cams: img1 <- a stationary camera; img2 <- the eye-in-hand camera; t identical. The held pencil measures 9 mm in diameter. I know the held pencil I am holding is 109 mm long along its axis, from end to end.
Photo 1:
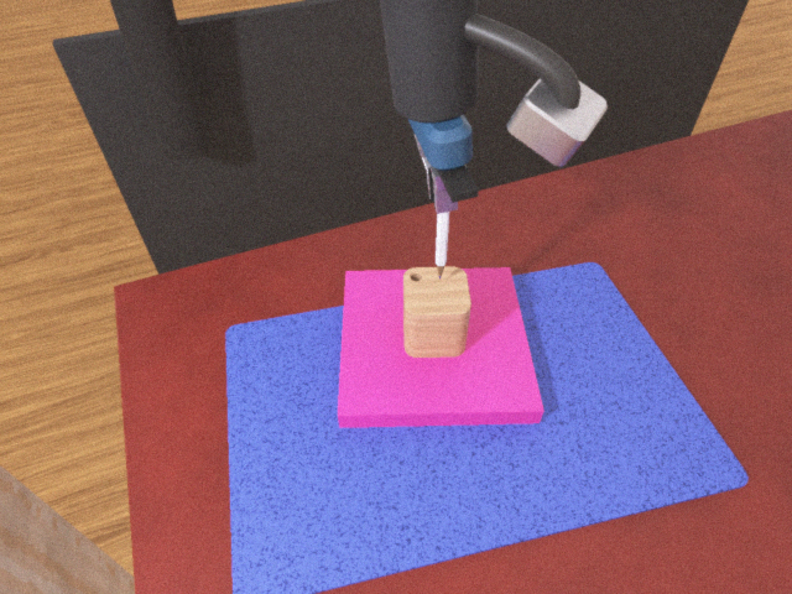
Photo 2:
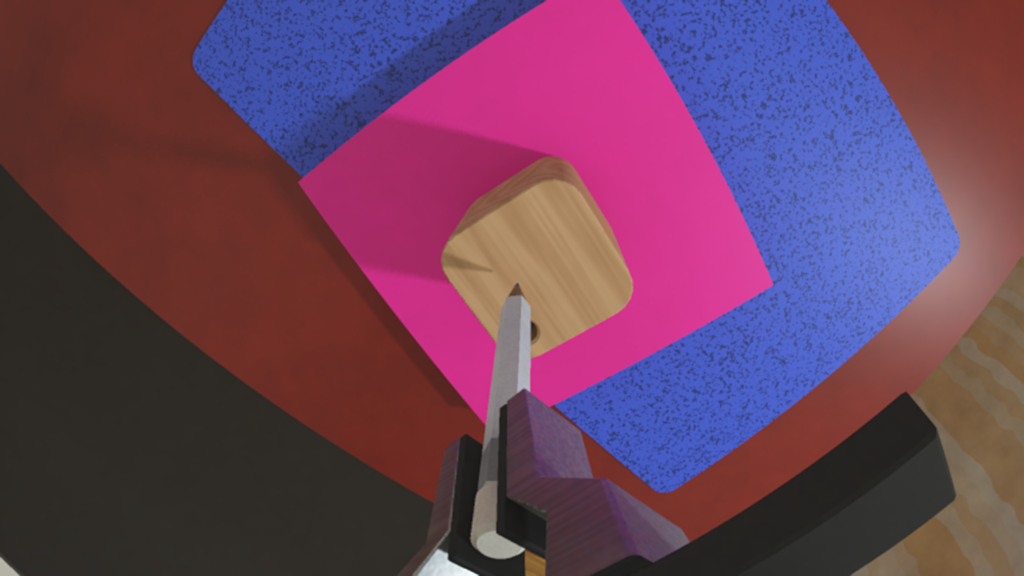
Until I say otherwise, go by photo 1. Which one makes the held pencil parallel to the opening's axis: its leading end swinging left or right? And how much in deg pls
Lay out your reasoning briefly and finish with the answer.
Leading end at (439, 278)
50 mm back along its center line: (442, 234)
If it were straight, that would be at (443, 233)
The difference has a component of 0.8 px left
At about 1.3 px/mm, that's 0.8 / 1.3 = 0.6 mm
Its rear end leans asin(0.6 / 50) = 1° that way, so its leading end points right
So: Left, 1°
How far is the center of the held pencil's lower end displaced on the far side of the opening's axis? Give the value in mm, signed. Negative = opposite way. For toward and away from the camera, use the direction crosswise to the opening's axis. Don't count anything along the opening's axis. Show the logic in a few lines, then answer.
Photo 1: leading end at (439, 278), opening at (416, 276)
Photo 2: leading end at (517, 284), opening at (524, 332)
Let g be the gap along the axis, d the offset away from photo 1's camera, and s the offset to the right in photo 1
s ≈ 20.2 mm
In photo 1 it looks -1.5 mm out along the axis: 0.71 g + 0.71 d - 0.02 s = -1.5
In photo 2 it looks -4.1 mm across the axis (right is positive): -0.84 d - 0.55 s = -4.1
Solving: g = 6.8 mm, d = -8.3 mm
So: -8.3
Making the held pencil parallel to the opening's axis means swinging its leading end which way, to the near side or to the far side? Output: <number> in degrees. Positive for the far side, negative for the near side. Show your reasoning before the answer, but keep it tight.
If it were straight, the held pencil would be seen about 45° from end-on
It's seen about 43° from end-on
Its rear end leans 45 - 43 = 2° to the near side, so its leading end points to the far side
So: -2
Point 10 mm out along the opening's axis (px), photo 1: (416, 268)
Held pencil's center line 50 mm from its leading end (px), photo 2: (512, 358)
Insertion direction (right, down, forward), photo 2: [0.07, -0.38, 0.92]
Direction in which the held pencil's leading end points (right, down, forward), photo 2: [0.03, -0.37, 0.93]
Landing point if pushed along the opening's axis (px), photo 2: (518, 276)
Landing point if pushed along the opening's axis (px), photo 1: (439, 284)
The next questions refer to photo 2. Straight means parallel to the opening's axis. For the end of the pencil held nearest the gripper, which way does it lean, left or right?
right
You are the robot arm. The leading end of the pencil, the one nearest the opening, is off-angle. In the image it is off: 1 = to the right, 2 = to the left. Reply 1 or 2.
2
